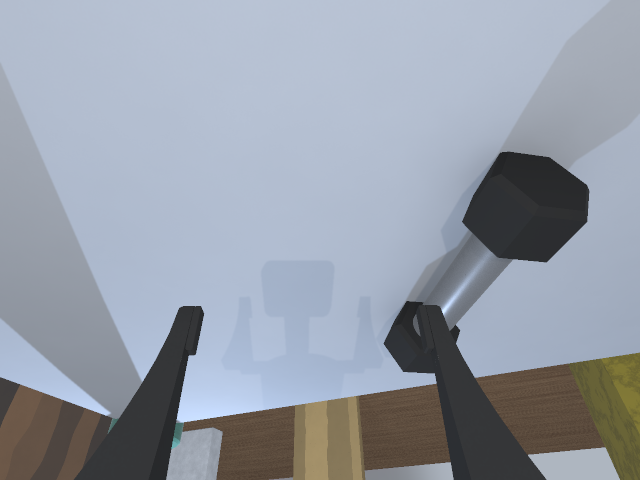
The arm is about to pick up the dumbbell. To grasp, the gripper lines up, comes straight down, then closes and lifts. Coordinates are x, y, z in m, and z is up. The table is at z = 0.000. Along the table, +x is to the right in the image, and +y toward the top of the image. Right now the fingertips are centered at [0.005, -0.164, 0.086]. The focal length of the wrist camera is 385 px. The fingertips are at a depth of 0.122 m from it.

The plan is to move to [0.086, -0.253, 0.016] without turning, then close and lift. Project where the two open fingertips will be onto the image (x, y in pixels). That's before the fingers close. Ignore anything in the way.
[389, 282] and [498, 282]

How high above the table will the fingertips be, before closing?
0.016 m

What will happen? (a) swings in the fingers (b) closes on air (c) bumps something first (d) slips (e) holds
e

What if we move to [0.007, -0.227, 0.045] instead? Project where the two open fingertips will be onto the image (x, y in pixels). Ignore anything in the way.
[249, 303] and [381, 302]

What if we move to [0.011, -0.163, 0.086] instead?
[220, 307] and [434, 306]

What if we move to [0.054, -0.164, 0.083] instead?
[357, 299] and [565, 298]

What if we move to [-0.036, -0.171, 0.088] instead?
[79, 326] and [287, 324]

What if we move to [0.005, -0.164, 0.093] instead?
[198, 329] and [421, 327]

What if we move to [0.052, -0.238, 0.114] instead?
[345, 457] and [506, 455]

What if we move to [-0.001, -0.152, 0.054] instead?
[195, 210] and [389, 210]

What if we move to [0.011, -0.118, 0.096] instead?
[171, 238] and [489, 237]
